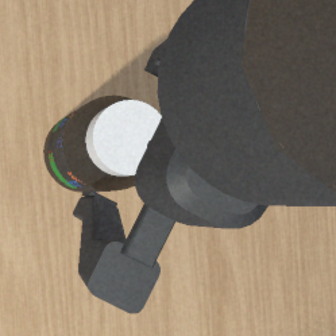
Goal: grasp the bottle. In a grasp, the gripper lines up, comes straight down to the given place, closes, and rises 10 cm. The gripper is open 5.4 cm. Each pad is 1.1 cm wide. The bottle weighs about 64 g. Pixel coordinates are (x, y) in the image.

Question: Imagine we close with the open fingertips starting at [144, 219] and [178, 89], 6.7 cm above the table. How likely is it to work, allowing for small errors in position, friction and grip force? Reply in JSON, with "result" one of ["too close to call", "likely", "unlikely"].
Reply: {"result": "unlikely"}
